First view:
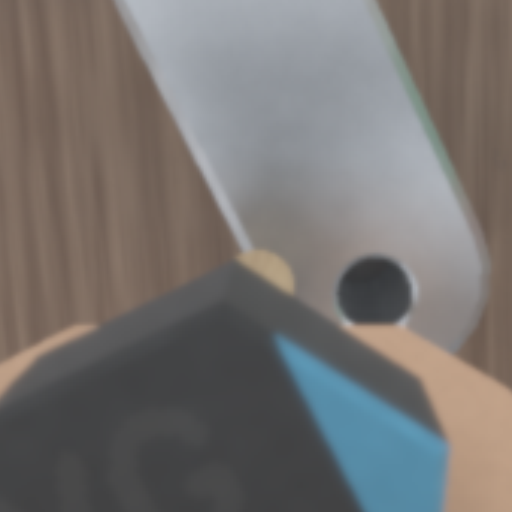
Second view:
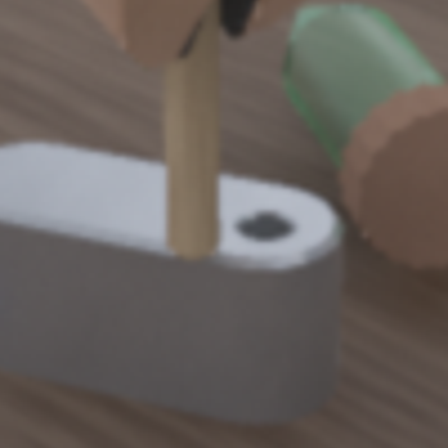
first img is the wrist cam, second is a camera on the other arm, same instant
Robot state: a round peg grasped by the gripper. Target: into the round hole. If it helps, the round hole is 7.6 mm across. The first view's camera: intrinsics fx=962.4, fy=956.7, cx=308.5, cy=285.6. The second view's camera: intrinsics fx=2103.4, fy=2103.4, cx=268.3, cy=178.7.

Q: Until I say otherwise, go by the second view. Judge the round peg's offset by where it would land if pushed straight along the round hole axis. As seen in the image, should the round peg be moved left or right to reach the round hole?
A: Right
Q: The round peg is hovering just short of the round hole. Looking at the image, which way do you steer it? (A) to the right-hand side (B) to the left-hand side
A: A
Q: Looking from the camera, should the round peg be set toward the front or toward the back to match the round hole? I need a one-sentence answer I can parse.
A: It should be set toward the back.
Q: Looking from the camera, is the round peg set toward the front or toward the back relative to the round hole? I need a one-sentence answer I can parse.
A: It is set toward the front.
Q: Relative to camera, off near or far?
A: Near
